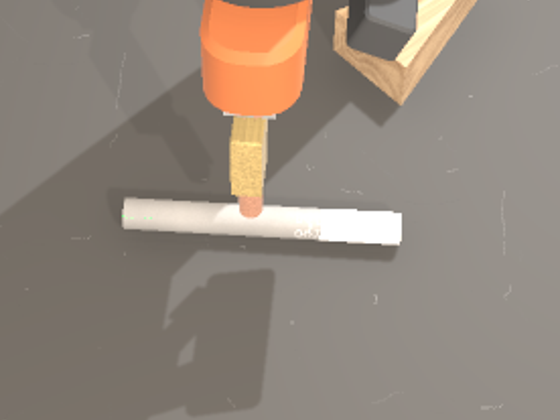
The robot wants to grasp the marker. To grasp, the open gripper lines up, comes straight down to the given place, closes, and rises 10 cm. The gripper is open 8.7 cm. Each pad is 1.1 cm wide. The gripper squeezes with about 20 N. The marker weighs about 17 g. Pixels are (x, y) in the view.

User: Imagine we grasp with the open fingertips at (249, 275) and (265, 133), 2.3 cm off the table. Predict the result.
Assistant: The fingers miss it, and close on air.
